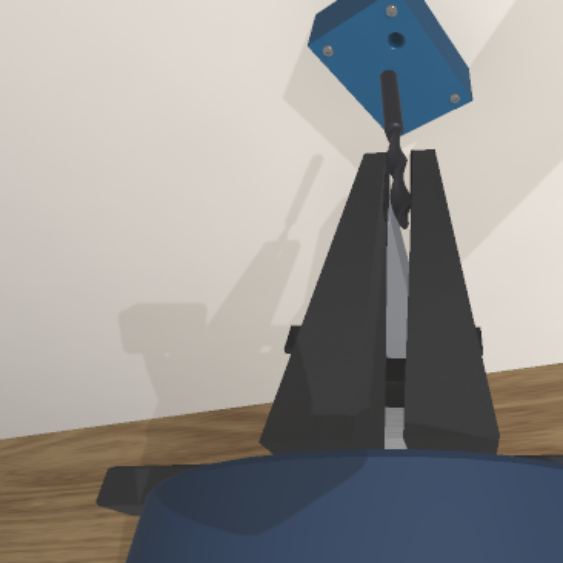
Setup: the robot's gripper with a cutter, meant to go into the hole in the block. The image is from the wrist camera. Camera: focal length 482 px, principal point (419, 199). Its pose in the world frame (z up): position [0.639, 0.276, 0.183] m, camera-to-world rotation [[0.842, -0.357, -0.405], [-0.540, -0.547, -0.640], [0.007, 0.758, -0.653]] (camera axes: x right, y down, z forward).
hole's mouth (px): (395, 41)
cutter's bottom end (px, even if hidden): (388, 76)
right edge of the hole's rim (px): (404, 41)
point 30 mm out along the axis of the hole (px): (393, 90)
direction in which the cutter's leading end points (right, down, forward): [-0.10, -0.75, 0.65]
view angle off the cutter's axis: 35°
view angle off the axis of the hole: 31°
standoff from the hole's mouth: 21.7 mm
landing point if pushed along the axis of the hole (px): (390, 41)
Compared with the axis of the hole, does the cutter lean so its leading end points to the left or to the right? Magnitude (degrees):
5° left
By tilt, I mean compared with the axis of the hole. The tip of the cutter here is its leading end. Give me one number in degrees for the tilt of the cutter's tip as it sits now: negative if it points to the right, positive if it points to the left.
+5°
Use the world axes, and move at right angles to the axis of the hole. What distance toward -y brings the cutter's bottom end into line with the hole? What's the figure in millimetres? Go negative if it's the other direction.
+0.9
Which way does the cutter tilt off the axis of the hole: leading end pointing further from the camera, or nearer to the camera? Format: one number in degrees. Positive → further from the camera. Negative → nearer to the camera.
+1
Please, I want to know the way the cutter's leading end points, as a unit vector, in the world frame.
[-0.08, 0.05, -1.00]
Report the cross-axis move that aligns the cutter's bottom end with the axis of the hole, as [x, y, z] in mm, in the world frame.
[1.7, -0.9, 0.0]
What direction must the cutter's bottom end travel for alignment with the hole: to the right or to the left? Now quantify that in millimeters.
1.9 mm right
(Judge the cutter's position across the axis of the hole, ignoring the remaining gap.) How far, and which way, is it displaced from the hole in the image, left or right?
1.9 mm left
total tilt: 5°
